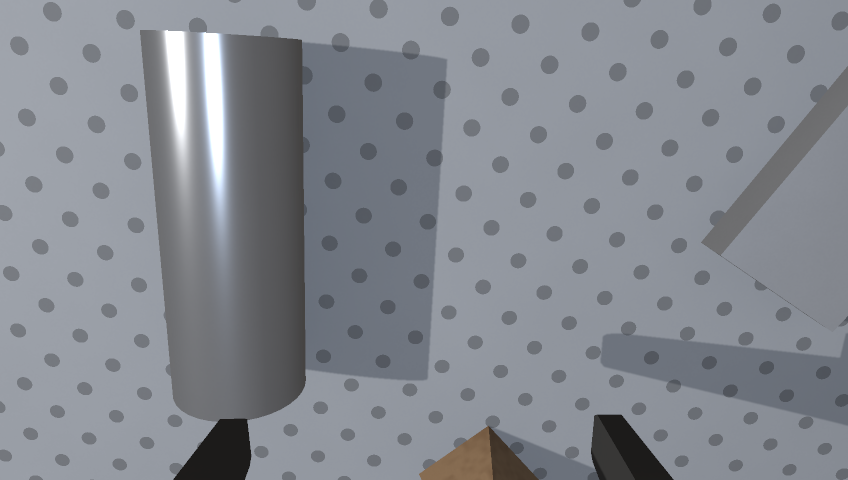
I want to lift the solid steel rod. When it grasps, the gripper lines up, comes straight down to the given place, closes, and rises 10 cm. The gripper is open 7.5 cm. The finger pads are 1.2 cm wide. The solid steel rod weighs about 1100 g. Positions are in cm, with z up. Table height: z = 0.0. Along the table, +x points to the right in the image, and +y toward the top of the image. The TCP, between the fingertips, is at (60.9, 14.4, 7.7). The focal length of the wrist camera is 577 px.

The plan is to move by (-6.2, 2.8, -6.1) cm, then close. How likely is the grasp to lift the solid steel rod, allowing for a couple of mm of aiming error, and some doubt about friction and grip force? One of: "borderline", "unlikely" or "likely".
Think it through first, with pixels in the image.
Open fingertips: (90, 234) and (338, 232)
Their height above the table: 1.6 cm
Way in: clear.
The fingers overlap it by 2.5 cm from their tips.
Width at the pads: 4.0 cm
Once gripped, the pads press on it head-on.
Weight: about 1100 g
Center of mass: (233, 226), 0.4 cm horizontally from the middle of where it's gripped
The pads can hold that.
Answer: likely

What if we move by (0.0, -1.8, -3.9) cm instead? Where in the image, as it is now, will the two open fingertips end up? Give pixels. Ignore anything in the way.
(291, 406) and (549, 403)

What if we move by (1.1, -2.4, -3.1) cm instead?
(327, 440) and (592, 437)
